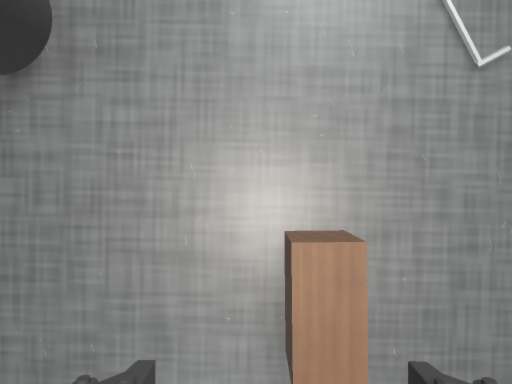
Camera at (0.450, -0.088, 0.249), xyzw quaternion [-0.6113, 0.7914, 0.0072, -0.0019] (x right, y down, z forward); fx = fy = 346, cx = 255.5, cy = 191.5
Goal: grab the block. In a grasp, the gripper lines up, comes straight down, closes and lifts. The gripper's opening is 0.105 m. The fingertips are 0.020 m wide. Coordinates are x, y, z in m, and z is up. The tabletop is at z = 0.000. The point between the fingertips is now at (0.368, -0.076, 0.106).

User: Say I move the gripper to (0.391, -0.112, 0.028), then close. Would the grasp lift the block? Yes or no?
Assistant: Yes
